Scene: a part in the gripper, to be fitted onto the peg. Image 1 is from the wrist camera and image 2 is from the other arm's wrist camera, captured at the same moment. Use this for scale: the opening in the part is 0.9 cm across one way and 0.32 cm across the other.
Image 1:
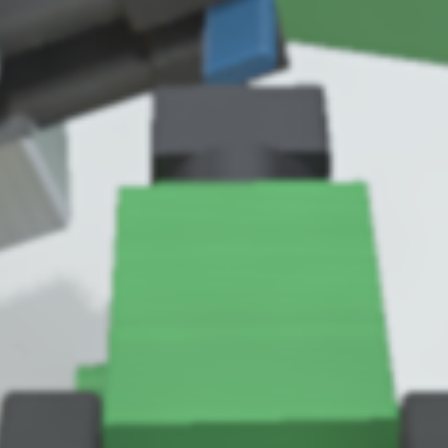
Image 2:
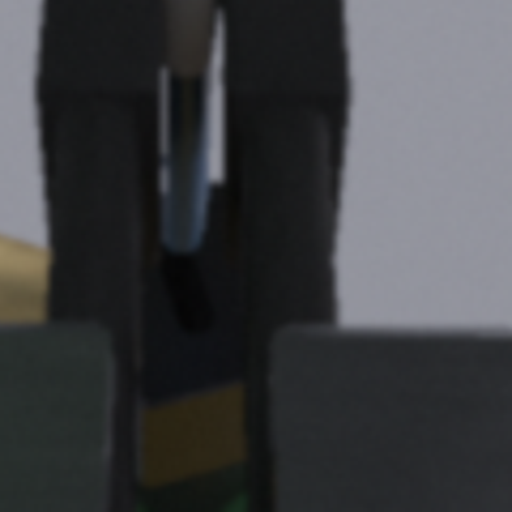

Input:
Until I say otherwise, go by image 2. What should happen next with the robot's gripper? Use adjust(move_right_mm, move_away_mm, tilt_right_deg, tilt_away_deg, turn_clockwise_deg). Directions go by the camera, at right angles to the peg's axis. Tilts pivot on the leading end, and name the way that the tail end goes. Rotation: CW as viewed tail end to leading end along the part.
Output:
adjust(-0.1, 0.1, 0, -2, -24)

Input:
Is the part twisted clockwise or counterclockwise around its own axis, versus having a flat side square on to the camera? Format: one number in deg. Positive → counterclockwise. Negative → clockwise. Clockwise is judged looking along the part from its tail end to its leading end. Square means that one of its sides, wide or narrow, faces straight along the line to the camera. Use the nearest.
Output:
-18

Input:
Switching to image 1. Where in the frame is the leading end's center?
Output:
[238, 129]

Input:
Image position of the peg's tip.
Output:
[239, 72]

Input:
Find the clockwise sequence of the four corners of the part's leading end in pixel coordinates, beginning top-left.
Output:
[150, 84], [325, 81], [322, 172], [155, 175]

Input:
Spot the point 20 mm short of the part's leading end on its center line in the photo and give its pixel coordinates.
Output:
[243, 262]

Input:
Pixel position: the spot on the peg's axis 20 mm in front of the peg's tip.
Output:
[239, 195]

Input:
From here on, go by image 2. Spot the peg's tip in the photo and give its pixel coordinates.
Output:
[186, 205]

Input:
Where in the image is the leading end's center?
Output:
[185, 285]

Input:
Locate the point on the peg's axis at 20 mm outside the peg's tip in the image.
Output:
[182, 361]

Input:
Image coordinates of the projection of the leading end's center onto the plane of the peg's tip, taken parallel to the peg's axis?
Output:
[187, 206]

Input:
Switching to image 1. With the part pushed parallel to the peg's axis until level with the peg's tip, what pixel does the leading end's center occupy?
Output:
[239, 72]
